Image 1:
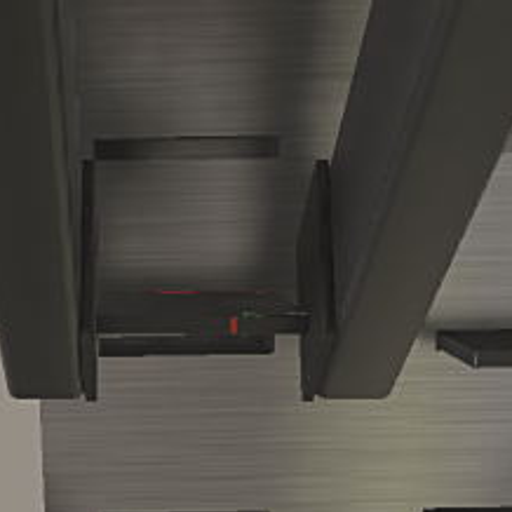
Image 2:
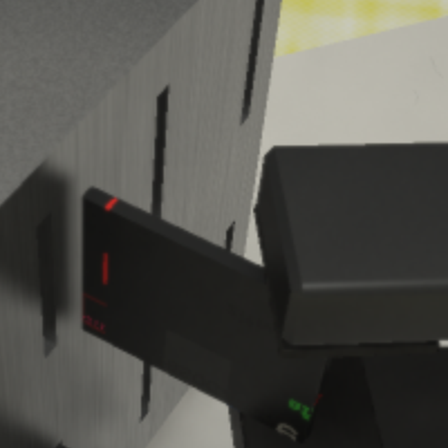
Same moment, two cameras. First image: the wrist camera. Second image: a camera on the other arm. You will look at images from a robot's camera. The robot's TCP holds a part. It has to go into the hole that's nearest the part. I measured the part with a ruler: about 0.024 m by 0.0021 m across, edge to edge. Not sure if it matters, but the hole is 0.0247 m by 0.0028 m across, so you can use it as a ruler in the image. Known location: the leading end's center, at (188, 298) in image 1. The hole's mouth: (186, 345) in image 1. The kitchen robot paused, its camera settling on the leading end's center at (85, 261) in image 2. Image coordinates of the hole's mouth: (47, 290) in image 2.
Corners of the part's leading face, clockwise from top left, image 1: (100, 290), (276, 290), (275, 306), (101, 306)
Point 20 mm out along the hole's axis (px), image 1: (193, 365)
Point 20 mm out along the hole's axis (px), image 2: (193, 365)
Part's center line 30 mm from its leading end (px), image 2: (307, 371)
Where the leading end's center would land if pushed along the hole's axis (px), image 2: (77, 257)
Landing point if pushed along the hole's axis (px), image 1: (188, 298)

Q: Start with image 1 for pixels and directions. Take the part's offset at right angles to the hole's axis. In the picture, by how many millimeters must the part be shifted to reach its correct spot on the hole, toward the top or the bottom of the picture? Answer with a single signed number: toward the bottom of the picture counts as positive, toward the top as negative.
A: +6 mm

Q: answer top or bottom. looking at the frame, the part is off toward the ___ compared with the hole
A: top

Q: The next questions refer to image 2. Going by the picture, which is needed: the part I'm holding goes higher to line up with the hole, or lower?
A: lower

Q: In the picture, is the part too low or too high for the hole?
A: It's too high in the picture.
